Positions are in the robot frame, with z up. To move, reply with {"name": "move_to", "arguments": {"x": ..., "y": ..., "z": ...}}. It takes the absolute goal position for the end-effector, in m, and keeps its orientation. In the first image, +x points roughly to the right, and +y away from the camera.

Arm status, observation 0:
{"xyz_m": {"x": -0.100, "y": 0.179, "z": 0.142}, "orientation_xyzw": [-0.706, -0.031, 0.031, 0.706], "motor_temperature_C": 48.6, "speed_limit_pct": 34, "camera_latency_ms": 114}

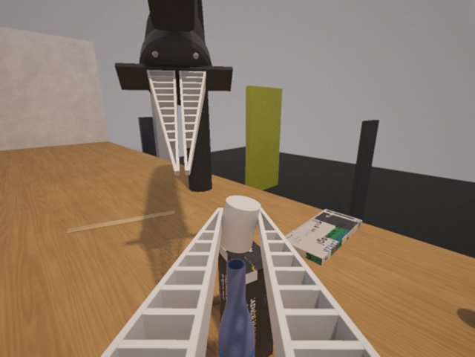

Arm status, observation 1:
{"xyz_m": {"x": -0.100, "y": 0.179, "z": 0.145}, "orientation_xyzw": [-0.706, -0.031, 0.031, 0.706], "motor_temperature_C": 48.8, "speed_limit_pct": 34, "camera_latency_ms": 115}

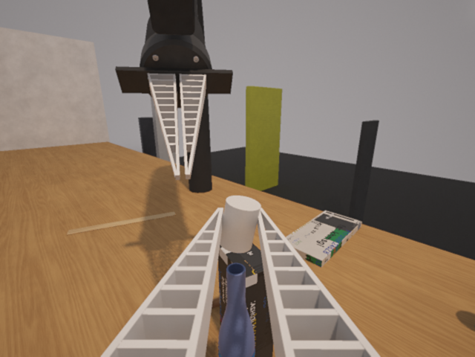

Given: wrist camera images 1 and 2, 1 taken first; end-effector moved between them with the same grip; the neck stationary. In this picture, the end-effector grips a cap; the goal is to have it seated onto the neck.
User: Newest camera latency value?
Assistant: 115 ms
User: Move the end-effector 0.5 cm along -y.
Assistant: {"name": "move_to", "arguments": {"x": -0.100, "y": 0.174, "z": 0.145}}
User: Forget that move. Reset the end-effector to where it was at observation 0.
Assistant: {"name": "move_to", "arguments": {"x": -0.100, "y": 0.179, "z": 0.142}}
